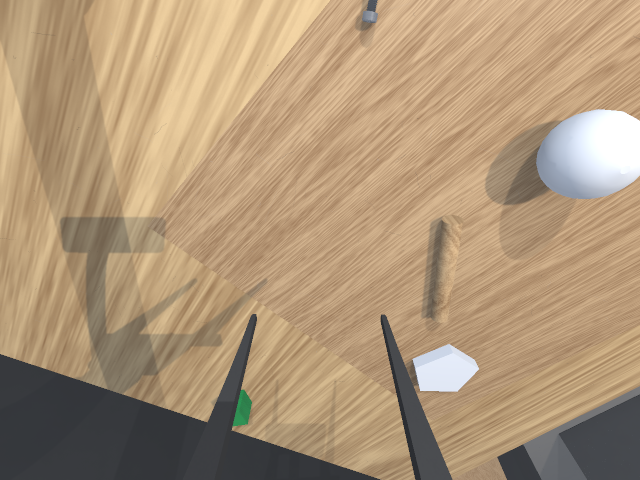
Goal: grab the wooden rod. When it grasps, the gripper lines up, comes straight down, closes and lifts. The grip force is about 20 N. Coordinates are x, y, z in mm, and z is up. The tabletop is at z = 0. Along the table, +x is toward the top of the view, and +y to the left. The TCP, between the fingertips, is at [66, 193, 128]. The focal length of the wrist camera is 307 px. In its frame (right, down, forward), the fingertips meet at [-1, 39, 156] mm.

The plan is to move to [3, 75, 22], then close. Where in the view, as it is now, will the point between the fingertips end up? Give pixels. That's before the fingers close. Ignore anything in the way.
[448, 281]

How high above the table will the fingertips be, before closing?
22 mm

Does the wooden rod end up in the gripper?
No

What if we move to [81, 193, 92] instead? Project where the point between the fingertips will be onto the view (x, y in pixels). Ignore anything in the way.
[318, 252]

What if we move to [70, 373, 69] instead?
[48, 247]
